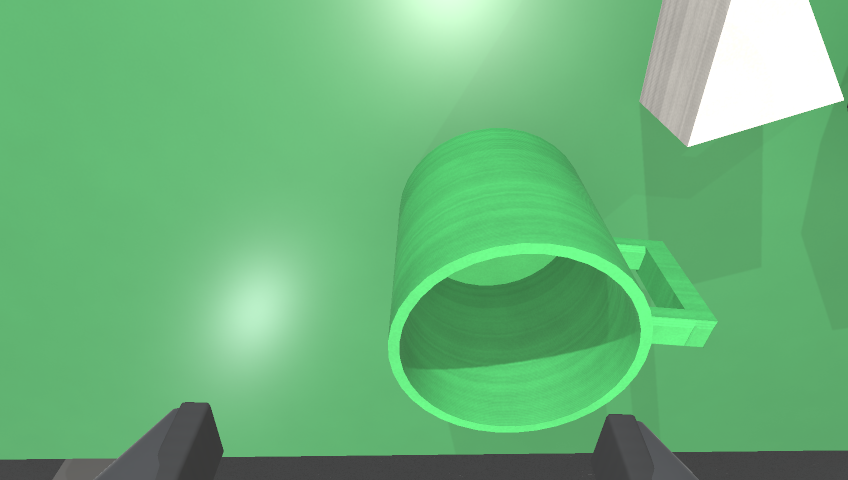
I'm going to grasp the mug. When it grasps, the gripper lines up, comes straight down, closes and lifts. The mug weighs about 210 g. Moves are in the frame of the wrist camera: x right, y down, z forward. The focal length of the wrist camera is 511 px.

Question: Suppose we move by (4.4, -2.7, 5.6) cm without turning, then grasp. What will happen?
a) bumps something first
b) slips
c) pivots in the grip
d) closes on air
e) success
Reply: a
